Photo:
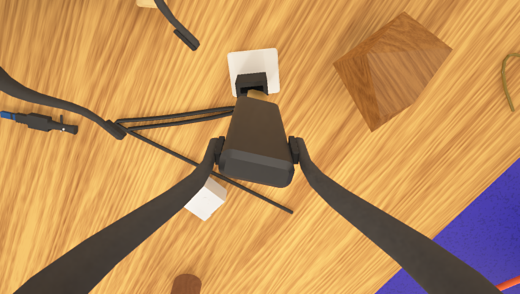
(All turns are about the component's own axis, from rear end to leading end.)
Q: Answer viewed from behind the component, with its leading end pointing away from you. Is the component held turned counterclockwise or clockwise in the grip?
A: Clockwise
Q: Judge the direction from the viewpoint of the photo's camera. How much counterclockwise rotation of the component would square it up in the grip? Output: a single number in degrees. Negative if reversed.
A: 14
